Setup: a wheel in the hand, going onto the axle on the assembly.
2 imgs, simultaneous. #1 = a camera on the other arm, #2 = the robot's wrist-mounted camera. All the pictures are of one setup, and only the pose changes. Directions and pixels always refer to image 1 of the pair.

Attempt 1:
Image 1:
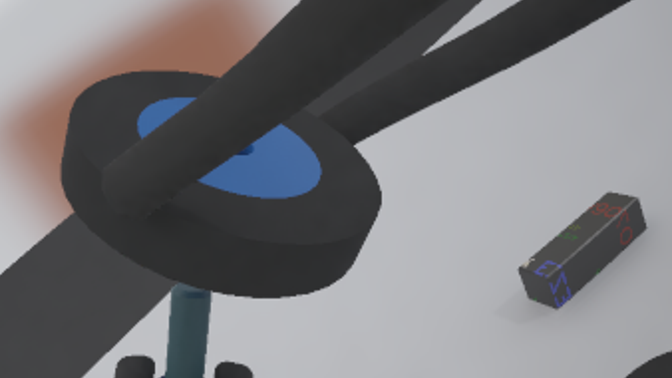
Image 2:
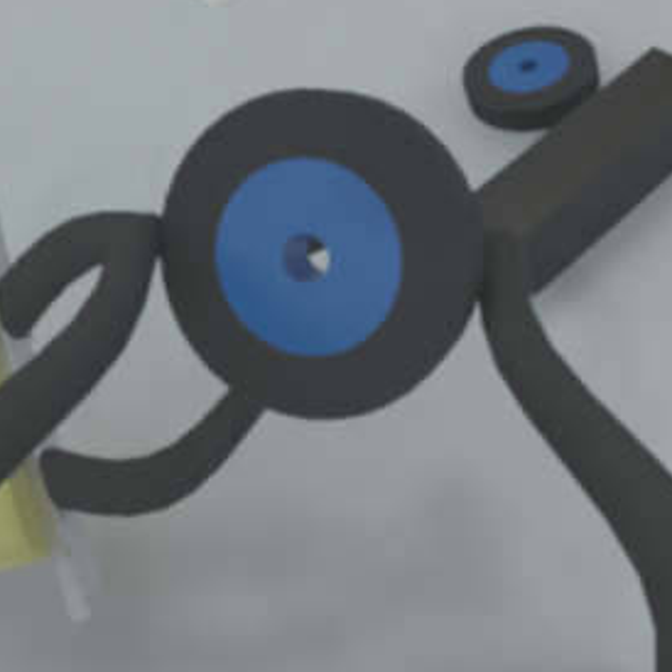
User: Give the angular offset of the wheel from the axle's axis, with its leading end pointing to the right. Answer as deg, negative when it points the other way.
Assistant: -11
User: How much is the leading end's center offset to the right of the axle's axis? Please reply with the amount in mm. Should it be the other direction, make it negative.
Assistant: 2
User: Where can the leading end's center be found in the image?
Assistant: (213, 196)
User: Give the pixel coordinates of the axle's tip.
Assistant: (192, 286)

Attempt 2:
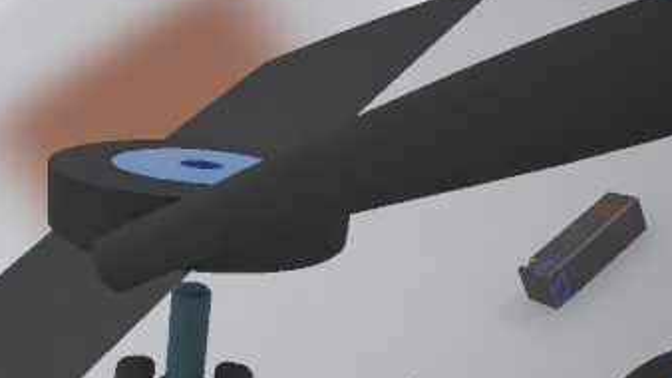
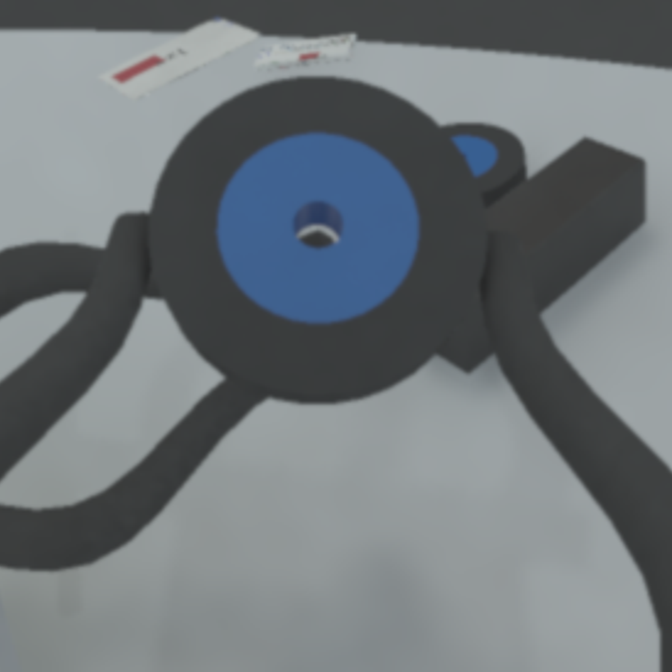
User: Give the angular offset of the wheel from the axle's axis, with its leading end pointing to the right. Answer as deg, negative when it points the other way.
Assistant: 0
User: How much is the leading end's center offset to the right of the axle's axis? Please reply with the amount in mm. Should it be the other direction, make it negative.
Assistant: 0
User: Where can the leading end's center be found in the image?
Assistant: (197, 224)
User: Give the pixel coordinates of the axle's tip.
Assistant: (192, 286)

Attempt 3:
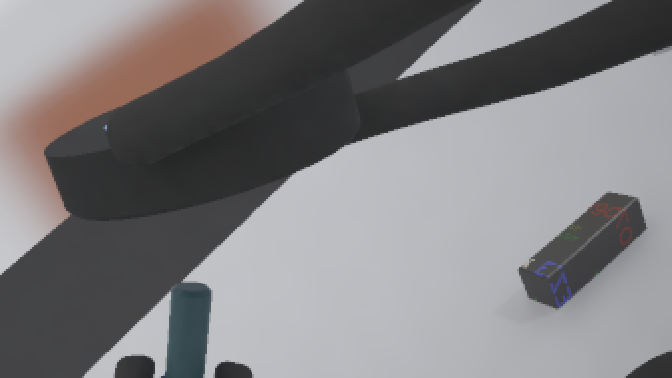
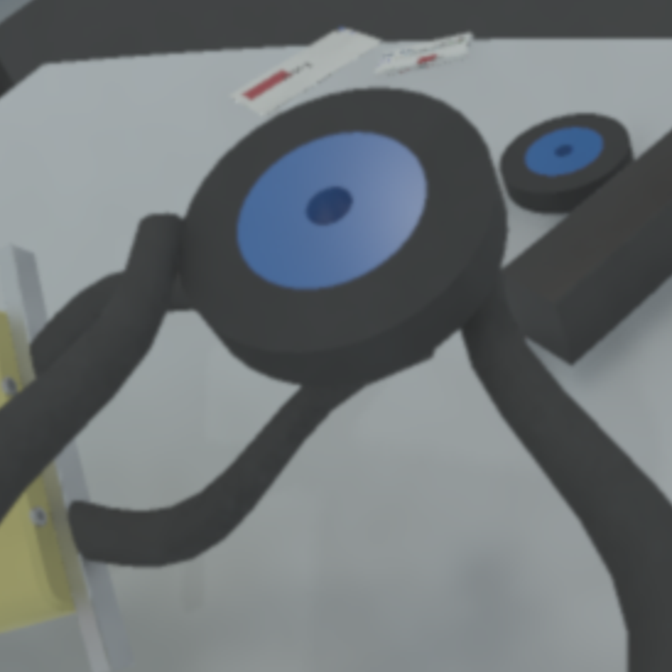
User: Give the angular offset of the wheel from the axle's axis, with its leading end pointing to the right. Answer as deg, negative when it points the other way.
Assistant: 21
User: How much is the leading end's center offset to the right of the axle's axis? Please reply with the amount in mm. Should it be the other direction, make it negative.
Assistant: 2
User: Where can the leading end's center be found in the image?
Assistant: (211, 159)
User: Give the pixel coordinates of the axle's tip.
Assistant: (192, 286)

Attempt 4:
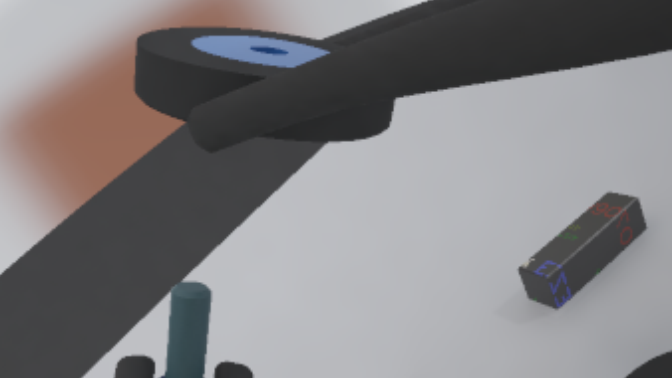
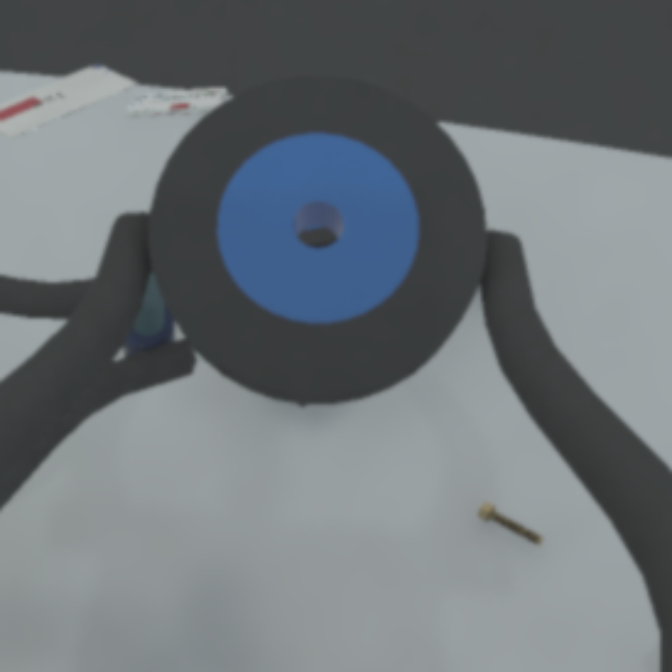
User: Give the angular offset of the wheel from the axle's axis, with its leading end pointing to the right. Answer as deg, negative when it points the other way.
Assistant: -1
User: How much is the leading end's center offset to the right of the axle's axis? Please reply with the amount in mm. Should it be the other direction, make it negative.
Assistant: 10
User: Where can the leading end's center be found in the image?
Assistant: (262, 101)
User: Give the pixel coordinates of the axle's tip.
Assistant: (192, 286)

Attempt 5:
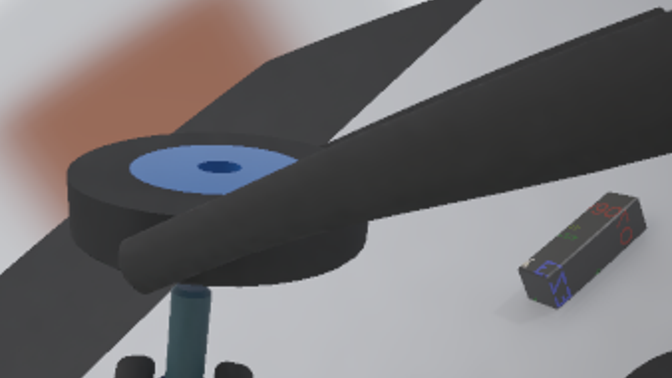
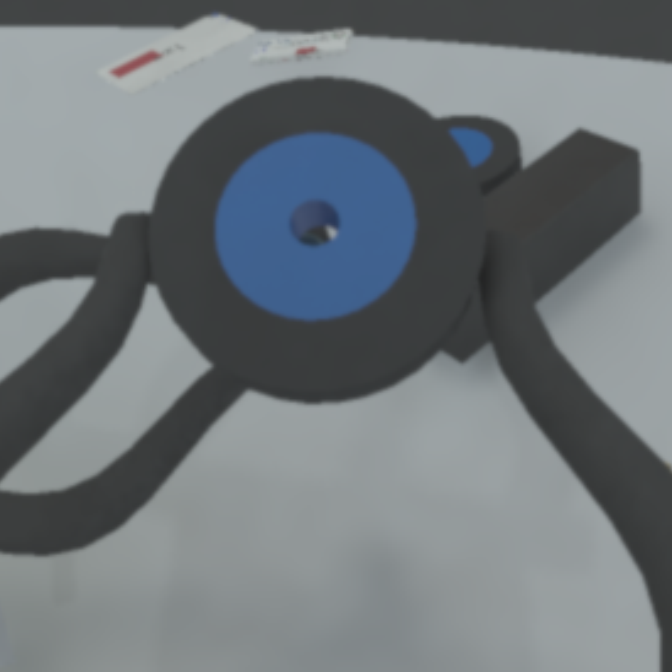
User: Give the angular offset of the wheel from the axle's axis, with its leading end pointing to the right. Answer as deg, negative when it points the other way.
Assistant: 3
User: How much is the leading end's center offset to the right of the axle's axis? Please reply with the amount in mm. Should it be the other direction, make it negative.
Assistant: 4
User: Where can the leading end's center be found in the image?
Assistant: (218, 225)
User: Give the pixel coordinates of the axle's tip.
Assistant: (192, 286)
